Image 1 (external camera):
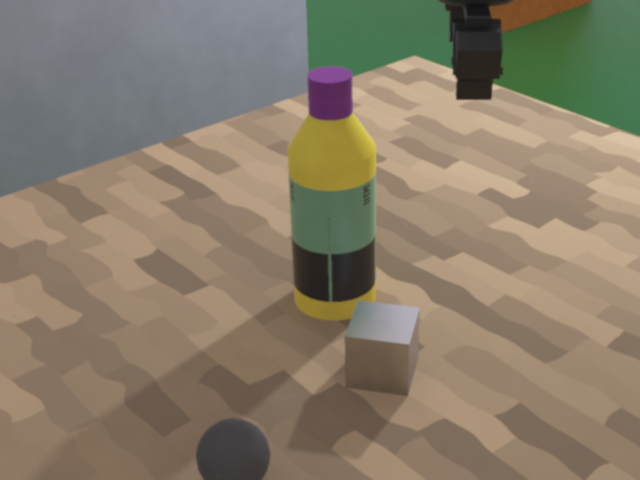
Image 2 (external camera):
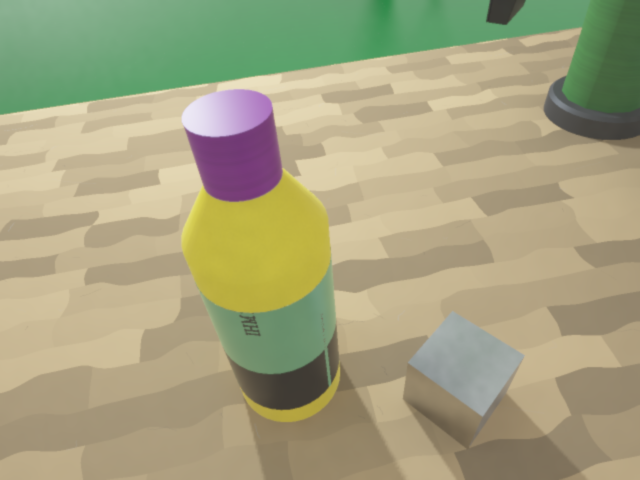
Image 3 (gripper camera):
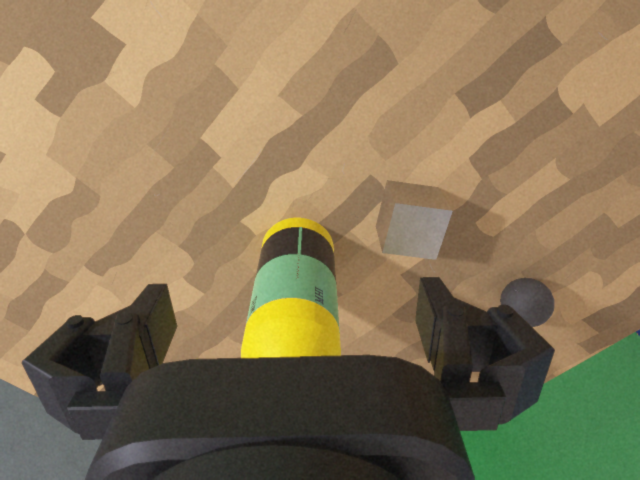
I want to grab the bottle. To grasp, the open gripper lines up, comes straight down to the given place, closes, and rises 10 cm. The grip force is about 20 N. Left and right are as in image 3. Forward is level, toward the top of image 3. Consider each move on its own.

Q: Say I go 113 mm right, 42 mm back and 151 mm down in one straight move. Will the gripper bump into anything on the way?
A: Yes

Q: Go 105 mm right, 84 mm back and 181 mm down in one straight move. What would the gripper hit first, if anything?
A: The bottle

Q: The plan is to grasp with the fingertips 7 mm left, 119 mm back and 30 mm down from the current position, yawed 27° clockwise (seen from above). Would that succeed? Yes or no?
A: No

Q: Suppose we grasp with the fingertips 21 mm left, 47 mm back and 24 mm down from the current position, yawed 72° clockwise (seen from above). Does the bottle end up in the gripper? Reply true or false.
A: false

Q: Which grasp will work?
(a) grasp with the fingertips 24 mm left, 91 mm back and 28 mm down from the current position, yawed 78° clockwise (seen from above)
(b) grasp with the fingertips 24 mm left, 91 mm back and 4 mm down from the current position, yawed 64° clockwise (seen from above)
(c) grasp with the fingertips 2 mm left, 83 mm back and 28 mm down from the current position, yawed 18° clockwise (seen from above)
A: (c)

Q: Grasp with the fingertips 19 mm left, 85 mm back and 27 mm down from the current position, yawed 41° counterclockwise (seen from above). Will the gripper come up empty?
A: No
